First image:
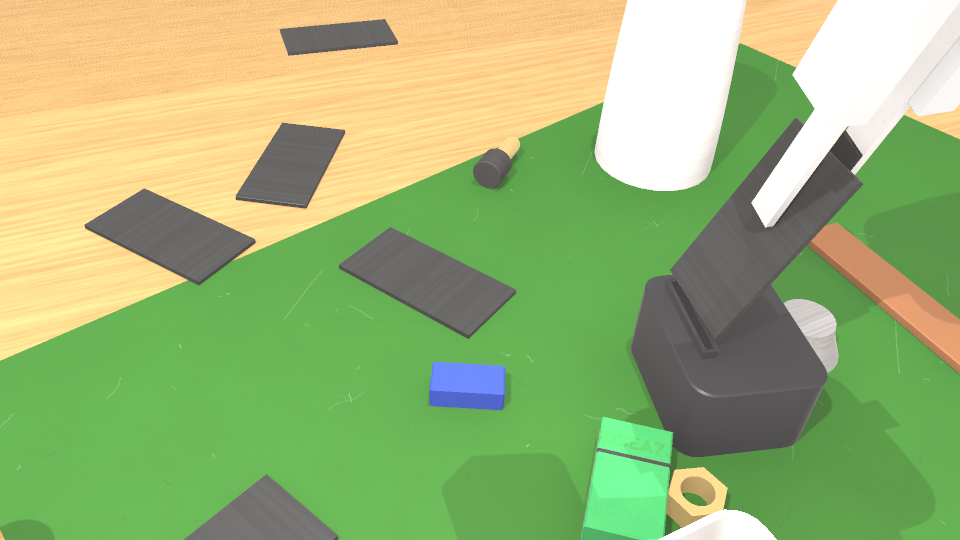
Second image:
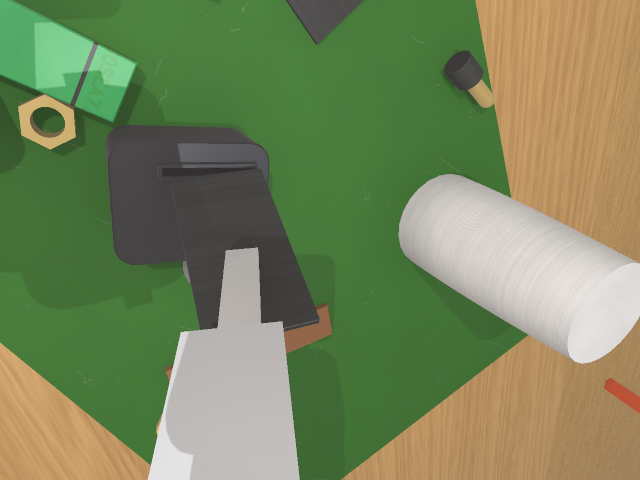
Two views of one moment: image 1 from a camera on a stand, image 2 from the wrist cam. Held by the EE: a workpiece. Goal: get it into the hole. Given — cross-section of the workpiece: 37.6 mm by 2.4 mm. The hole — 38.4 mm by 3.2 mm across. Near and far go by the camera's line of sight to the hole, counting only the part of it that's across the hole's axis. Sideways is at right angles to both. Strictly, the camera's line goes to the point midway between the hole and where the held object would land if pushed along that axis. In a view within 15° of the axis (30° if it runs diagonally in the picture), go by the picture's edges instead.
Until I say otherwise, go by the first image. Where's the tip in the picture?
(693, 303)
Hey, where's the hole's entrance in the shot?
(691, 313)
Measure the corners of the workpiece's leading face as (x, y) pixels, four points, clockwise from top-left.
(669, 270), (673, 271), (719, 340), (714, 339)
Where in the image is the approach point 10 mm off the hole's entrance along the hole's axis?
(697, 294)
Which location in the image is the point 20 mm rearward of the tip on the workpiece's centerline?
(725, 267)
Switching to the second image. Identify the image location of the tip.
(216, 175)
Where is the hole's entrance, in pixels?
(210, 172)
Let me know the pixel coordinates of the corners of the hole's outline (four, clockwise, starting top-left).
(162, 168), (254, 167), (254, 175), (162, 176)
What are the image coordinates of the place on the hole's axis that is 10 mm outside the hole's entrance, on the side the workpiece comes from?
(216, 178)
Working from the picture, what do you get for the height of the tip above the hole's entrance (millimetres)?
3.0
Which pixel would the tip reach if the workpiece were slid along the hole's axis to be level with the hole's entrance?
(215, 173)
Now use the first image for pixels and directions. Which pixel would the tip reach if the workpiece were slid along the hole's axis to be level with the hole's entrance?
(691, 309)
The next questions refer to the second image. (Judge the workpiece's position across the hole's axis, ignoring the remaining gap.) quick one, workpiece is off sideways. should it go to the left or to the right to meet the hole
to the left
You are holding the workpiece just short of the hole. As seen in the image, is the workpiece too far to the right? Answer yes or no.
Yes
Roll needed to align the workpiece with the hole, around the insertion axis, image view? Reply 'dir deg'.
cw 8
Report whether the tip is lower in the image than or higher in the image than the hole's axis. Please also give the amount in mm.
0.9 mm lower
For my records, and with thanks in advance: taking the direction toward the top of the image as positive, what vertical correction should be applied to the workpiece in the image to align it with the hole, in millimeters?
+0.9 mm
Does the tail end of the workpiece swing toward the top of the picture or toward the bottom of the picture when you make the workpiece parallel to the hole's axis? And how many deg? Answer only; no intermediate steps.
25 degrees up
